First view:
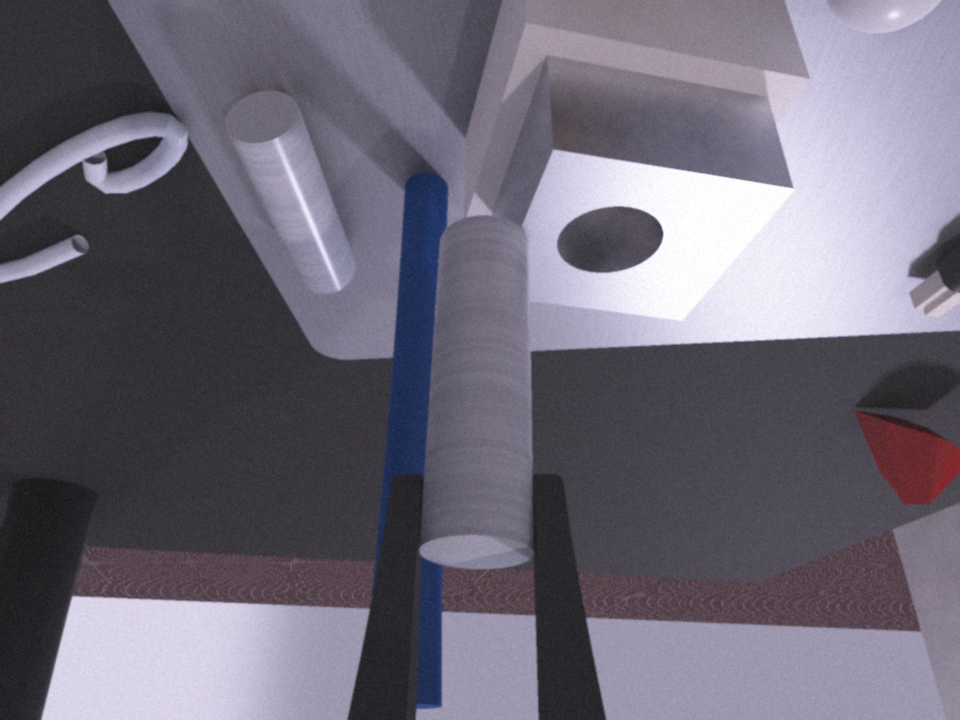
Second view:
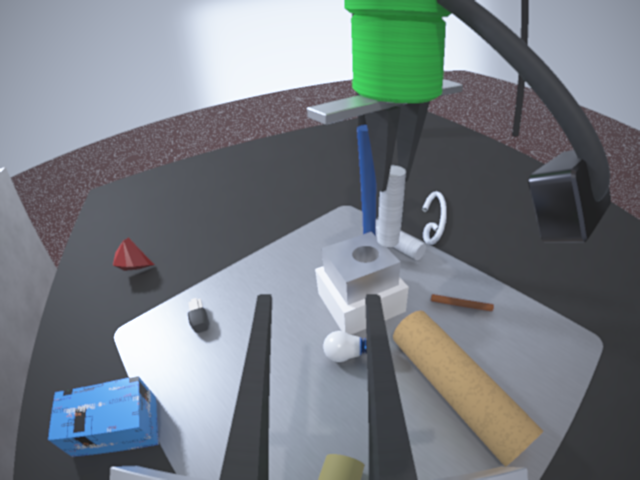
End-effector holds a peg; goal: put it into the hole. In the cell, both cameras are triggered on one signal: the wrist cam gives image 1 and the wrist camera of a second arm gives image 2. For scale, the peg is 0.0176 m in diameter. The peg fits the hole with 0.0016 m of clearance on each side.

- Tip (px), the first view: (484, 245)
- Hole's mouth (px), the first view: (609, 241)
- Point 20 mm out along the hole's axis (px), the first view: (619, 327)
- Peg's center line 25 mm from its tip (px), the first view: (481, 353)
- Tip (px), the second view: (388, 240)
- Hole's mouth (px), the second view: (365, 254)
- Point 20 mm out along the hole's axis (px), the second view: (365, 232)
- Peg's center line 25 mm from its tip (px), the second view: (390, 213)
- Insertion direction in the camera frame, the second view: [0.09, 0.81, 0.59]
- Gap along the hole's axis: 1 mm
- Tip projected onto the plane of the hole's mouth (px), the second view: (388, 240)
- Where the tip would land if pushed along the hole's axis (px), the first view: (484, 243)

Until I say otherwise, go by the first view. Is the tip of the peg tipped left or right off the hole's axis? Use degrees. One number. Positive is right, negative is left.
1

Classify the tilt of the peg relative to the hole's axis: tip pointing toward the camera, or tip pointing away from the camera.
Away

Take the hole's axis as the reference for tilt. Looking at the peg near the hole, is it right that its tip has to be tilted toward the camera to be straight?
Yes
